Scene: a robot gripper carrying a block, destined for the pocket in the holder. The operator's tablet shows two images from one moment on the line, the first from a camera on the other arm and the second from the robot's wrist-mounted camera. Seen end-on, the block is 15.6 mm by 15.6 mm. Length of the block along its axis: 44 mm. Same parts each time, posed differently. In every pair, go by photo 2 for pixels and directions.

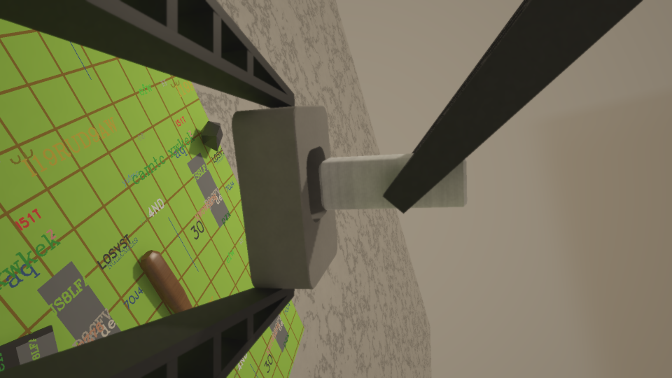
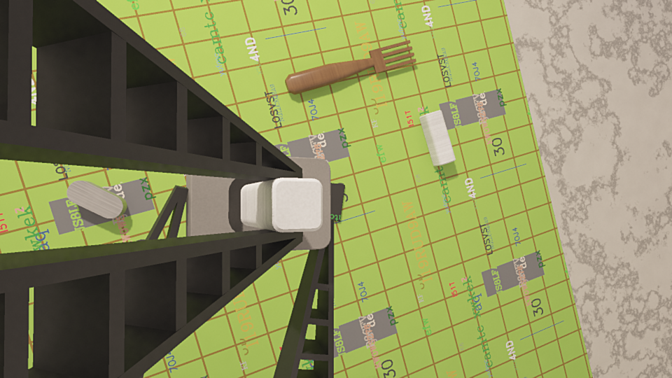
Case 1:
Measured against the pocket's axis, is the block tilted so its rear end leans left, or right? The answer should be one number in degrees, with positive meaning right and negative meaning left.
0
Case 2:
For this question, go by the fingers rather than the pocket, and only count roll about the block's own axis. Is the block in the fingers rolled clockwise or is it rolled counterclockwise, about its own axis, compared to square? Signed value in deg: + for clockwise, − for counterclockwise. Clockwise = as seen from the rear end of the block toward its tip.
0
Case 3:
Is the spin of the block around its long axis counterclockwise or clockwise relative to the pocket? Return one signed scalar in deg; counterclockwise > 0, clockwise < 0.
0
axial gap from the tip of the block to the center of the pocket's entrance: 2 mm

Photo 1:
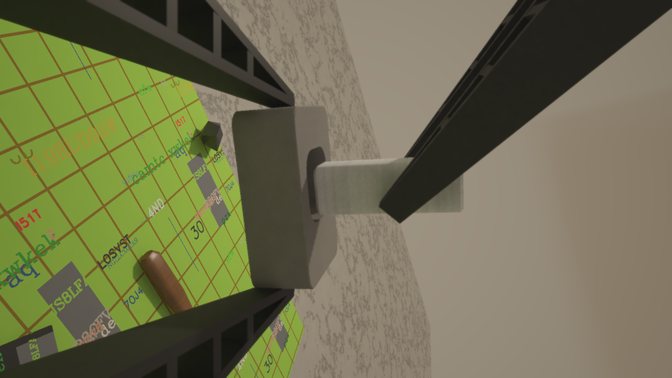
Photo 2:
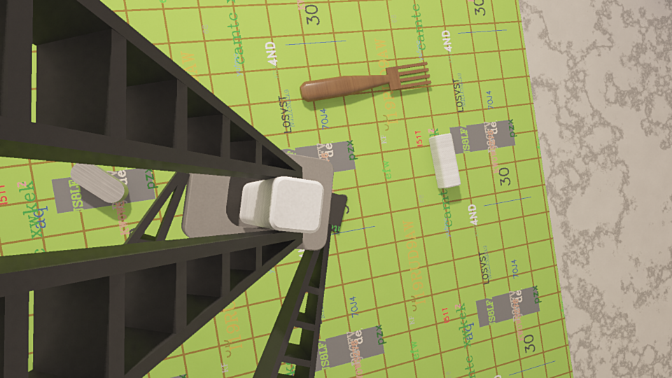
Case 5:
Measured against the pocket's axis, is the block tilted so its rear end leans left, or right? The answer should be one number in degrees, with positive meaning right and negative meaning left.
0
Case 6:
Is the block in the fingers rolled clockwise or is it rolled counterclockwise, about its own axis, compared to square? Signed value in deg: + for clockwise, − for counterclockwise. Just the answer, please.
7
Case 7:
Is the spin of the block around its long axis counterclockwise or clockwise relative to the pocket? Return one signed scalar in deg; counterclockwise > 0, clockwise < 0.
0
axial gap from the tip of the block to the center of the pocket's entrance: 1 mm

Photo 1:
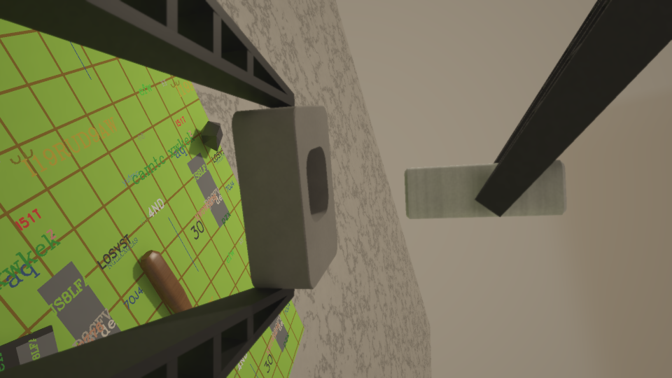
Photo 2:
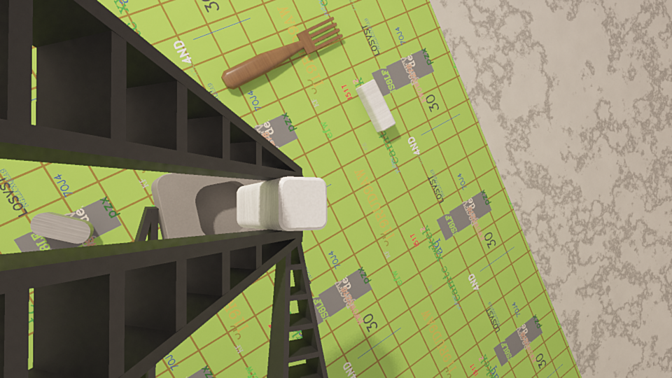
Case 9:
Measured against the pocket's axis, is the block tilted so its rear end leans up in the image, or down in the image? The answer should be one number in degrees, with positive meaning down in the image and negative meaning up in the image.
0
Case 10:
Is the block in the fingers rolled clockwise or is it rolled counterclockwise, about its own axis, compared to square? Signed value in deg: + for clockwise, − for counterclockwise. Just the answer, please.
0
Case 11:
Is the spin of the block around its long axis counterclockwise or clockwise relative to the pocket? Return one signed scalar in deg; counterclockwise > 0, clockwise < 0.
-12
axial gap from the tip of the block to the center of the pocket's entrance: 29 mm

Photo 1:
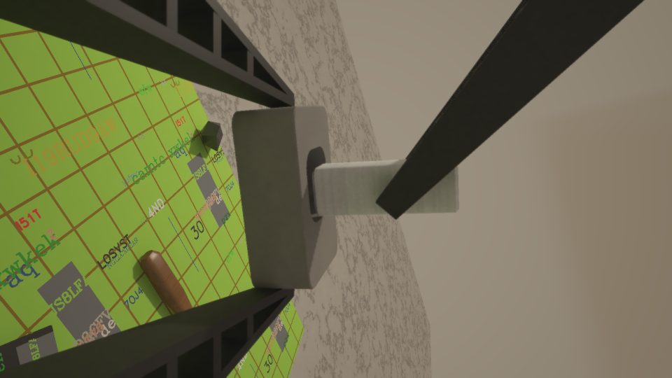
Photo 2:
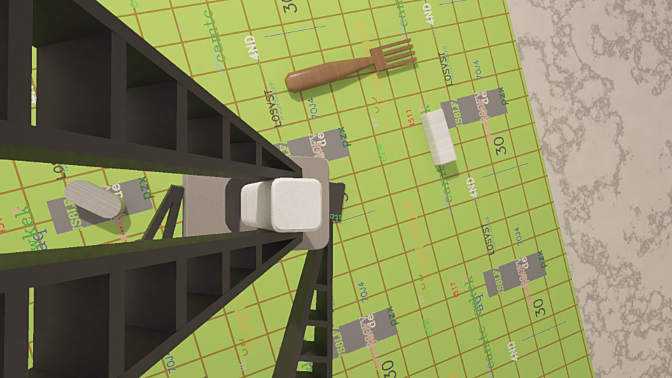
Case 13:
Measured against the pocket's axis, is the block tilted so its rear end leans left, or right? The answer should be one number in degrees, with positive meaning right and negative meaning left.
0
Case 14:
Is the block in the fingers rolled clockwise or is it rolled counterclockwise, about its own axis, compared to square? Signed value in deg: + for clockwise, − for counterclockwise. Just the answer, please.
0
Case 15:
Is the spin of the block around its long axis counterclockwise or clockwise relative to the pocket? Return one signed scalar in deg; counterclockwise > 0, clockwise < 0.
0
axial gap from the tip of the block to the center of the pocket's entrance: 0 mm

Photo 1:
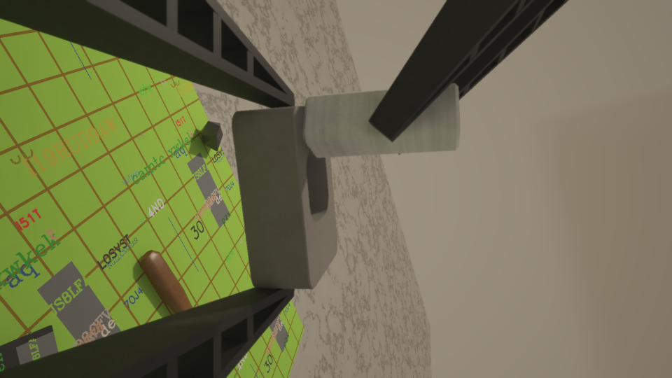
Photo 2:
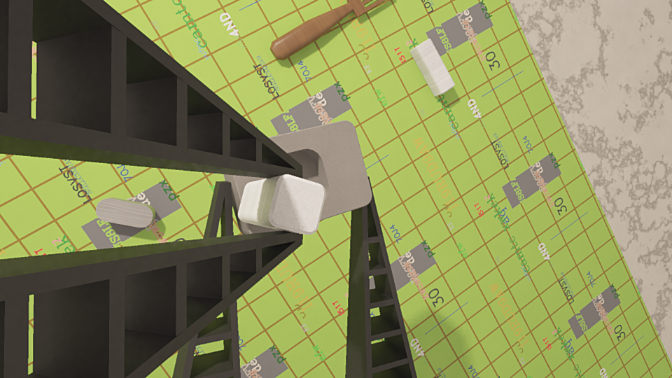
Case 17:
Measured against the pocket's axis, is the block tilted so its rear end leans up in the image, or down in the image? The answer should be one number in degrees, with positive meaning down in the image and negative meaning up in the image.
0
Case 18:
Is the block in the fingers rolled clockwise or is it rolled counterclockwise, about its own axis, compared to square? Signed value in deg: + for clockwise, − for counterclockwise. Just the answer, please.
15
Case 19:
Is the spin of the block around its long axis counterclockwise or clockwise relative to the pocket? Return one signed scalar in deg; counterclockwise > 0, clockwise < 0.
-31
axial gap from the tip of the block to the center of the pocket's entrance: 1 mm
